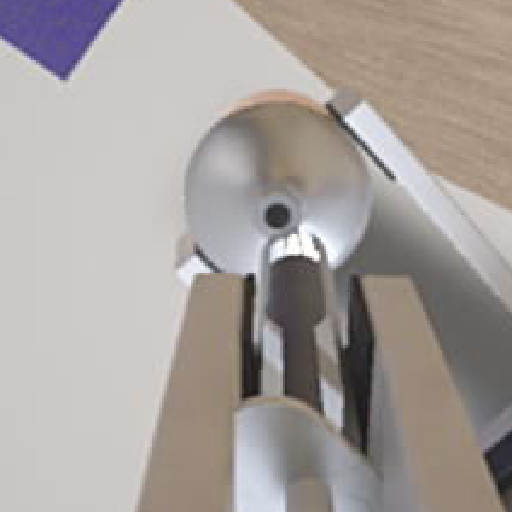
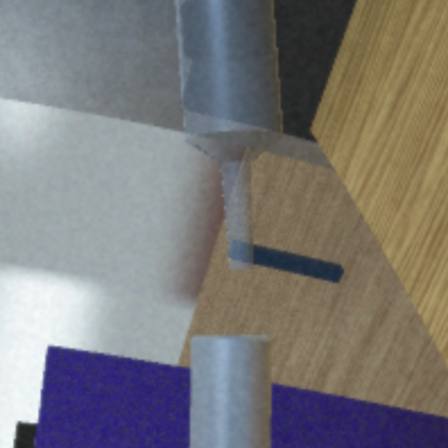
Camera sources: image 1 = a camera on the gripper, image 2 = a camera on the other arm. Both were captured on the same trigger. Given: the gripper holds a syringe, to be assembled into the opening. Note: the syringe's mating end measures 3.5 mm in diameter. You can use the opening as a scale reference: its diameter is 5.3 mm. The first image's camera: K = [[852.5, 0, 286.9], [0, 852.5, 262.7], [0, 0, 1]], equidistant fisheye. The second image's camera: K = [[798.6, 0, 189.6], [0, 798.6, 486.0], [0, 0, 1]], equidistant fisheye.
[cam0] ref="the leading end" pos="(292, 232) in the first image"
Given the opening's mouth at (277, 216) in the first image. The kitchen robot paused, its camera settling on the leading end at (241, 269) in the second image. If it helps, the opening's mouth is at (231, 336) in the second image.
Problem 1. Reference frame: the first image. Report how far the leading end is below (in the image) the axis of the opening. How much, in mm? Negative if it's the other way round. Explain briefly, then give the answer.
Leading end at (292, 232), opening at (277, 216)
Gap along the axis ≈ 8.0 mm
Pushed straight in, it lands at (291, 223)
Its miss has a component of 7.5 px down in the image
Scale that way ≈ 5.09 px/mm
Offset = 7.5 / 5.09 = 1.5 mm
So: 1.5
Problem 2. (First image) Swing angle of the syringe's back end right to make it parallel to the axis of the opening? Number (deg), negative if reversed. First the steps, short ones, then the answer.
Leading end at (292, 232)
50 mm back along its center line: (299, 350)
If it were straight, that would be at (299, 314)
The difference has a component of 0.2 px right
At about 7.82 px/mm, that's 0.2 / 7.82 = 0.0 mm
Its back end leans asin(0.0 / 50) = 0° that way
So: 0
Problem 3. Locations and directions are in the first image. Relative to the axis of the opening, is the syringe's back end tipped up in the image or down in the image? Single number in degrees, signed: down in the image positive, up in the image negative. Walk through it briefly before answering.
Leading end at (292, 232)
50 mm back along its center line: (299, 350)
If it were straight, that would be at (299, 314)
The difference has a component of 36.6 px down in the image
At about 7.4 px/mm, that's 36.6 / 7.4 = 4.9 mm
Its back end leans asin(4.9 / 50) = 6° that way, so its leading end points up in the image
So: 6
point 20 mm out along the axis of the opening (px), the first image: (277, 238)
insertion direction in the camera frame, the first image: [-0.01, -0.24, 0.97]
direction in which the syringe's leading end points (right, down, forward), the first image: [-0.01, -0.34, 0.94]
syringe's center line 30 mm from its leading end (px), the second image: (226, 26)
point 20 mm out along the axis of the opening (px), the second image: (232, 175)
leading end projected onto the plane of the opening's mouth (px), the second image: (241, 336)
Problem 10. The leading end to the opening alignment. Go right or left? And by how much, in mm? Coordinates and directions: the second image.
left, 1.1 mm
